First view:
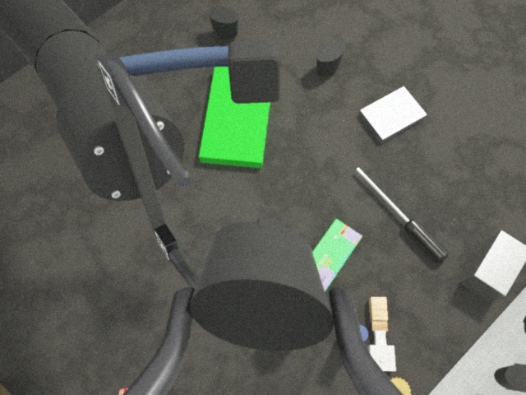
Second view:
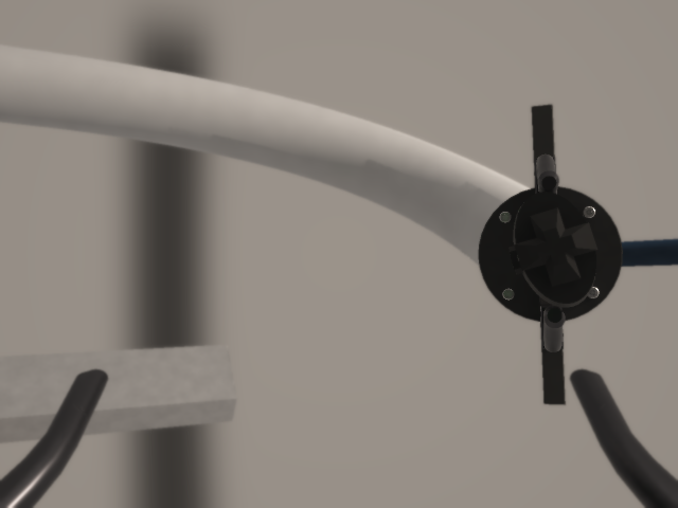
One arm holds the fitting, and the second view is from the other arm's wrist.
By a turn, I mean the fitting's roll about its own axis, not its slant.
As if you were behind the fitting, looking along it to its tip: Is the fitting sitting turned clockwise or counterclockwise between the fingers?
Clockwise

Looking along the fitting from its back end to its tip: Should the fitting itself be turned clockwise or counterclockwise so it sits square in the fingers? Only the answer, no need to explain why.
Counterclockwise

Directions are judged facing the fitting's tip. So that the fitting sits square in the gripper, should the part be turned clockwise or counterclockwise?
Clockwise

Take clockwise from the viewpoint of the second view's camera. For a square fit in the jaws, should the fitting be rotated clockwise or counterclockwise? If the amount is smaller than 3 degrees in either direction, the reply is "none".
Clockwise
